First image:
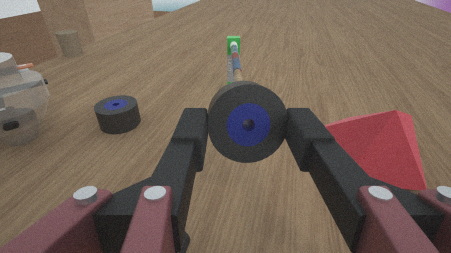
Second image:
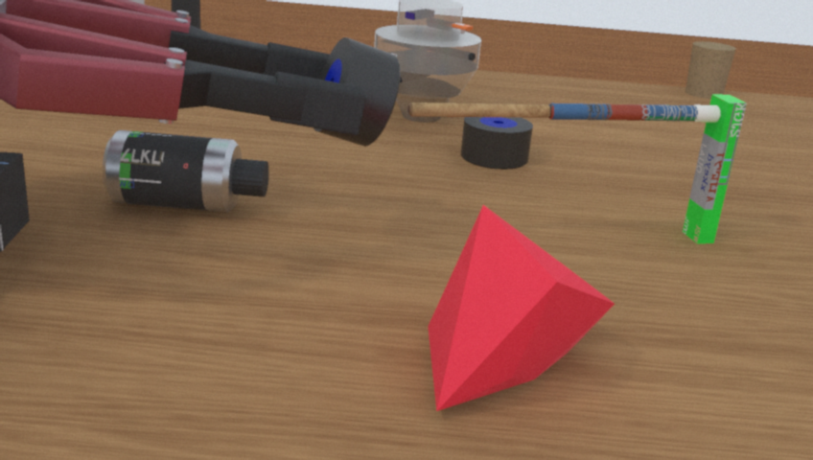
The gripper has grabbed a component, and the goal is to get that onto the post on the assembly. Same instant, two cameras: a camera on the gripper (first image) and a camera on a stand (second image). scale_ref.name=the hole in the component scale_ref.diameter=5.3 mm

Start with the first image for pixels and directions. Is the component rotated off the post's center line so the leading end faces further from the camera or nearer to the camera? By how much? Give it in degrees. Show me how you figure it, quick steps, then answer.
Leading end at (242, 115)
10 mm back along its center line: (245, 120)
If it were straight, that would be at (243, 126)
The difference has a component of 5.6 px nearer to the camera
At about 1.84 px/mm, that's 5.6 / 1.84 = 3.0 mm
Its tail end leans asin(3.0 / 10) = 17° that way, so its leading end points further from the camera
=> 17° further
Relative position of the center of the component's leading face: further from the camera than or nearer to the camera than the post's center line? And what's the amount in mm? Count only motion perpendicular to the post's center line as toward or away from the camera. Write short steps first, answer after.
The first image: leading end at (242, 115), post at (242, 109)
The second image: leading end at (379, 101), post at (408, 109)
Let g be the gap along the axis, d the offset away from the first image's camera, and s the offset to the right in the first image
s ≈ -0.3 mm
In the first image it looks 3.0 mm out along the axis: 0.5 g + 0.87 d = 3.0
In the second image it looks 10.4 mm out along the axis: 0.97 g + 0.03 d - 0.22 s = 10.4
Solving: g = 10.7 mm, d = -2.7 mm
=> 2.7 mm nearer
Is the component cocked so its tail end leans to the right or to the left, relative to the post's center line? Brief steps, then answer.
Leading end at (242, 115)
10 mm back along its center line: (245, 120)
If it were straight, that would be at (243, 126)
The difference has a component of 2.4 px to the right
At about 2.21 px/mm, that's 2.4 / 2.21 = 1.1 mm
Its tail end leans asin(1.1 / 10) = 6° that way, so its leading end points to the left
=> right
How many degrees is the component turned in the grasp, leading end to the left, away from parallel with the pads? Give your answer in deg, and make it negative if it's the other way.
4
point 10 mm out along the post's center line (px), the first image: (243, 119)
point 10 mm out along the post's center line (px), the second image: (381, 108)
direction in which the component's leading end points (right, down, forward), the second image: [0.89, 0.25, 0.39]
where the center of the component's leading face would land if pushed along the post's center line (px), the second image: (409, 101)
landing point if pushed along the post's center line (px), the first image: (241, 105)
